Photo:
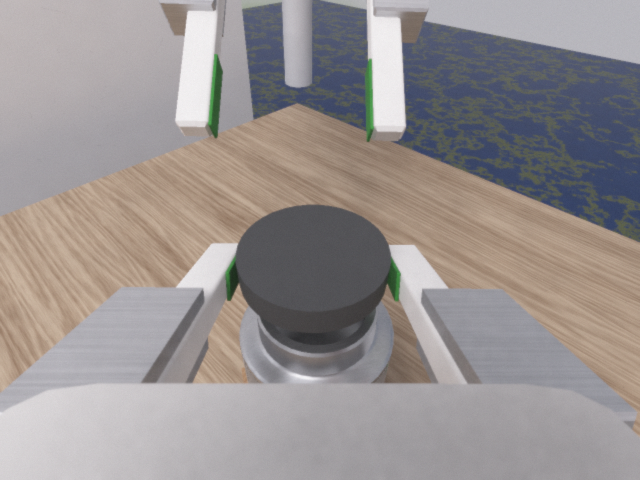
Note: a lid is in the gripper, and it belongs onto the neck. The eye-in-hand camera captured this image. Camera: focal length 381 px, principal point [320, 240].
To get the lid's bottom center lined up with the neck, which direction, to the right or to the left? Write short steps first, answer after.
Bottom at [313, 272], neck at [317, 301]
Gap along the axis ≈ 21.9 mm
Pushed straight on, it lands at [313, 306]
Its miss has a component of 4.1 px to the left
Scale that way ≈ 2.24 px/mm
Offset = 4.1 / 2.24 = 1.8 mm
Answer: right
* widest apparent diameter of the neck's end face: 118 px
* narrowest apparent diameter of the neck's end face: 92 px
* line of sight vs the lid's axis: 44°
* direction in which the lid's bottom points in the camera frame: [-0.02, 0.75, 0.66]
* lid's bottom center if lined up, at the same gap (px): [317, 267]
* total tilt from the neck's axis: 0°
